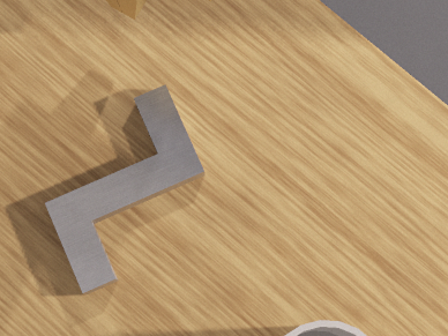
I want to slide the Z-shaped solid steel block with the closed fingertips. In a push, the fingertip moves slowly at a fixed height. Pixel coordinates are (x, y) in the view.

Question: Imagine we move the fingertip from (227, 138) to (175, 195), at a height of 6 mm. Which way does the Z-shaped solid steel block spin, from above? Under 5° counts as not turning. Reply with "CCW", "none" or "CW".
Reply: CW
